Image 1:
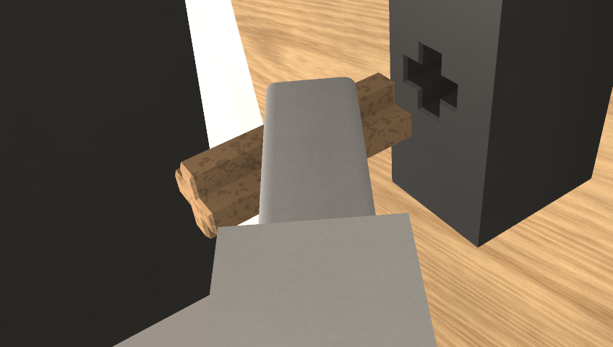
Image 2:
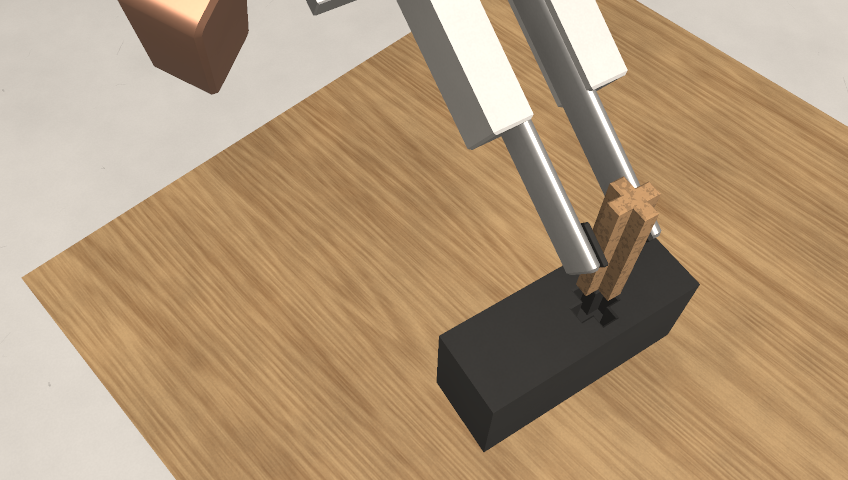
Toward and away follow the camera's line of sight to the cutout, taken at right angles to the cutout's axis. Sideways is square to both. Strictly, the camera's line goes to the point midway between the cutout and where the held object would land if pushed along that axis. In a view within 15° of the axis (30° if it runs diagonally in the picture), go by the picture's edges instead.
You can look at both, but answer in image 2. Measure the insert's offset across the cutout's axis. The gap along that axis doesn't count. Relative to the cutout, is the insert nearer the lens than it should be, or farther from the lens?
Farther
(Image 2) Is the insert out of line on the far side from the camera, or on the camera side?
On the far side from the camera, 1 mm.
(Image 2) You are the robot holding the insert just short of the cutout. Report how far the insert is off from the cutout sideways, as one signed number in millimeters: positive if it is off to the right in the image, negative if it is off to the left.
-2 mm
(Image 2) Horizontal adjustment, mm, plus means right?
2 mm
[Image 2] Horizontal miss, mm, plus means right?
-2 mm
